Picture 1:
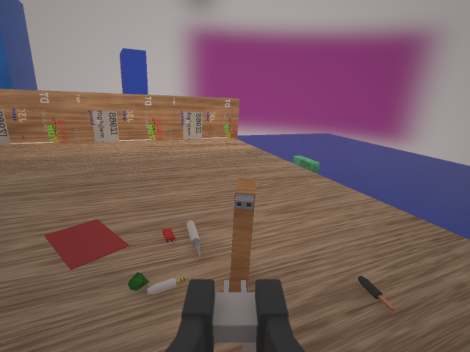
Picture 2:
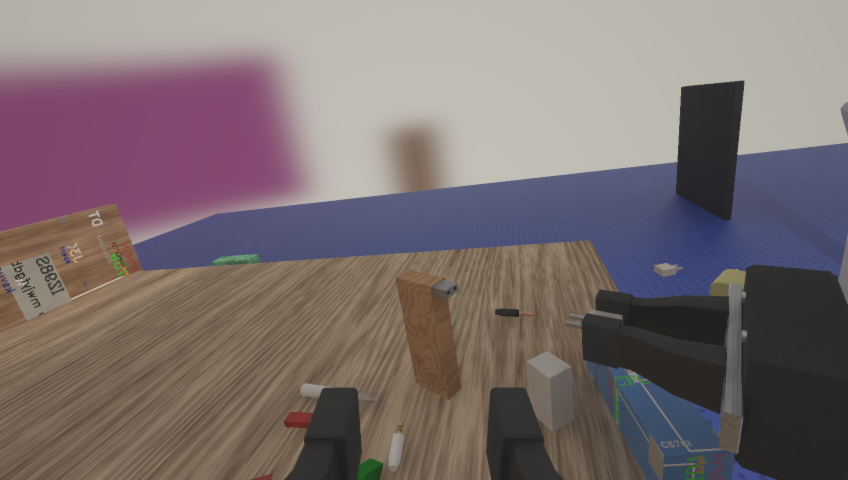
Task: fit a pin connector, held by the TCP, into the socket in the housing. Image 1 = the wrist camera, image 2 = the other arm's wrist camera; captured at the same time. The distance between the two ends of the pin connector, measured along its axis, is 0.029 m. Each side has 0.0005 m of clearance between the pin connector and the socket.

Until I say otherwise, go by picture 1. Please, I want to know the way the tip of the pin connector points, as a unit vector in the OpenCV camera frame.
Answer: [0.00, -0.32, 0.95]
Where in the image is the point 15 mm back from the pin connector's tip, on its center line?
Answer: (234,306)
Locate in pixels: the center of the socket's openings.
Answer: (243,205)
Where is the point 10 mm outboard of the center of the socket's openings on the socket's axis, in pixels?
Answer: (243,210)
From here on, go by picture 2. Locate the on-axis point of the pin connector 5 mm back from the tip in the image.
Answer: (576,321)
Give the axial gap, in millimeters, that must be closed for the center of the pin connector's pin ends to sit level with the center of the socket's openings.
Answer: 90 mm
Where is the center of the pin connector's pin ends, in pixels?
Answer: (567,319)
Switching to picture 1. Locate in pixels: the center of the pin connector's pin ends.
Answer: (234,282)
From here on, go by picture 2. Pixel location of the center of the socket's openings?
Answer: (452,290)
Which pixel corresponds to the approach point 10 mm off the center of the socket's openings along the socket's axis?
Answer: (462,293)
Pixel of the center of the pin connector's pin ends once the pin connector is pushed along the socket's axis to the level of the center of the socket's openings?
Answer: (453,290)
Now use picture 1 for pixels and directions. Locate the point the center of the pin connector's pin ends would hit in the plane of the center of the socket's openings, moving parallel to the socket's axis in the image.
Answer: (245,205)
